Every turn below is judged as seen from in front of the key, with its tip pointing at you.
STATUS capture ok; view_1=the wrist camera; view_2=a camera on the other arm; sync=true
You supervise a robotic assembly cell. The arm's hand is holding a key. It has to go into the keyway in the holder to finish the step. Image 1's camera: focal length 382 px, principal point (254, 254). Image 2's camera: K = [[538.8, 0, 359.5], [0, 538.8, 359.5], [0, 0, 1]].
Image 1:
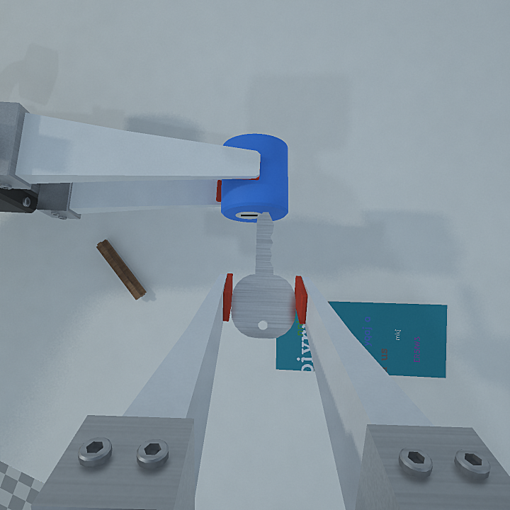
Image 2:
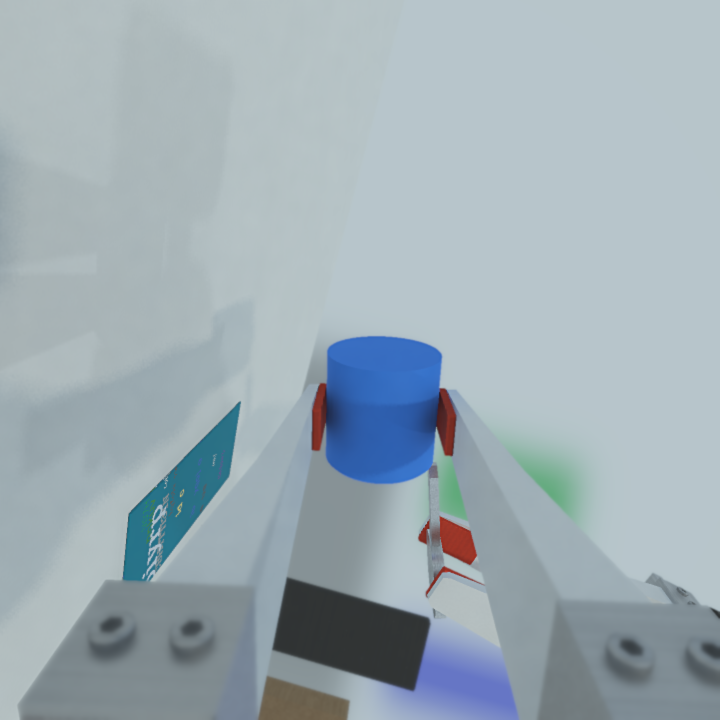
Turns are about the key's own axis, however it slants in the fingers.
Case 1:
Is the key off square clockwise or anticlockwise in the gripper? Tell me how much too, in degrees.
0°
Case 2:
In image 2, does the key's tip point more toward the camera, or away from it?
Toward
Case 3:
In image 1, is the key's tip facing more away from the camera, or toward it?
Away
